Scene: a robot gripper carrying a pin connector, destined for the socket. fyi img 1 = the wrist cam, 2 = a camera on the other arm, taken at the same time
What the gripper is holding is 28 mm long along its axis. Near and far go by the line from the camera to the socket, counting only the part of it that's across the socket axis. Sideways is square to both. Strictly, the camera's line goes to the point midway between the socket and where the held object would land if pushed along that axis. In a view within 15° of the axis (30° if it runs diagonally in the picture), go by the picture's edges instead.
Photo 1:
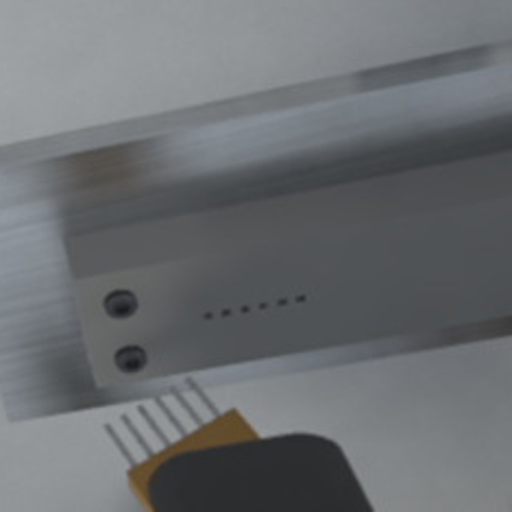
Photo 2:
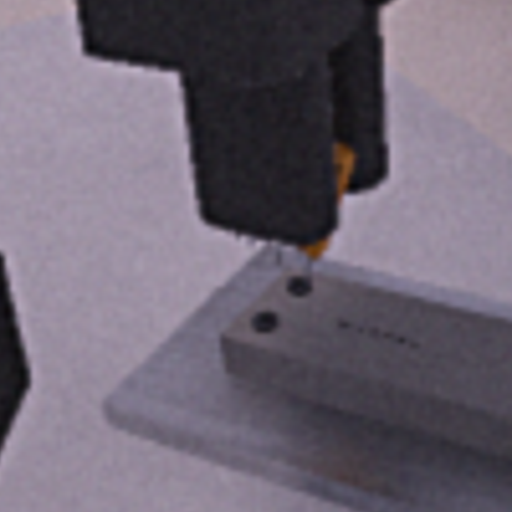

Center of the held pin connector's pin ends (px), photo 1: [147, 401]
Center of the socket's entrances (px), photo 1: [254, 308]
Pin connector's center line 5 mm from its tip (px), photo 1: [172, 434]
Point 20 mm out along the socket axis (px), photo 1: [319, 437]
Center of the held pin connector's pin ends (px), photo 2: [271, 257]
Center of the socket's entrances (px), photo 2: [379, 334]
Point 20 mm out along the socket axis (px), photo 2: [372, 226]
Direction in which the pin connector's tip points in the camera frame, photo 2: [-0.26, 0.67, 0.70]
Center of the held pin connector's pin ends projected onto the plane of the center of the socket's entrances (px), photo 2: [278, 311]
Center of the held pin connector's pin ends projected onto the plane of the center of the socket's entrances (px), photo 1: [126, 337]

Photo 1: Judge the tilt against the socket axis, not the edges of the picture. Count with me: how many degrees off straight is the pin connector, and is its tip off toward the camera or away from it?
11 degrees, toward the camera.

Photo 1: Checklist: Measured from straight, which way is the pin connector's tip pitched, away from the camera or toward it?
The tip is pitched 11° toward the camera.

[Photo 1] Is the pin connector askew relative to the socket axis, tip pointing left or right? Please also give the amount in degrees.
Left, 19°

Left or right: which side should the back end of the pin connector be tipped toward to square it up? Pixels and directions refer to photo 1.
Left
